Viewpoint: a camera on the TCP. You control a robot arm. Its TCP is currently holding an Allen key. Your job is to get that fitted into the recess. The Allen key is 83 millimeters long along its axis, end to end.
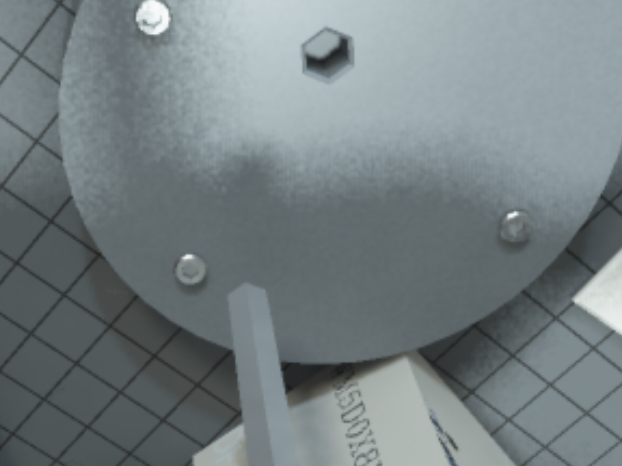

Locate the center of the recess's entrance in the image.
[327, 56]
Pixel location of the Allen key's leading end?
[247, 300]
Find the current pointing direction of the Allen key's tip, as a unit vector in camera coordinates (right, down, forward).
[0.00, -0.49, 0.87]
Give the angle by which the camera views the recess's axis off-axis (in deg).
18°
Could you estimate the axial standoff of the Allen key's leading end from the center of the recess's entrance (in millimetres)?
11.7 mm
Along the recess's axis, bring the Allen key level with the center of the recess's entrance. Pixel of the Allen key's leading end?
[240, 256]
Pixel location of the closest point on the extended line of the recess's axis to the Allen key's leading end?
[343, 87]
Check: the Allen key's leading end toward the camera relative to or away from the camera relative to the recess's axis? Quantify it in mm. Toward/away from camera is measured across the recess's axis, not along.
Away, 21.8 mm
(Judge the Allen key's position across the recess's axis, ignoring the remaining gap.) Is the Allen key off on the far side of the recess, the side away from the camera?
Yes
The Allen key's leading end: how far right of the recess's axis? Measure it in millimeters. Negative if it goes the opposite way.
-16.6
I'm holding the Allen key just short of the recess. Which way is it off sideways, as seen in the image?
Left.
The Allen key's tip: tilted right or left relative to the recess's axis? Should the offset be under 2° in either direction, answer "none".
none
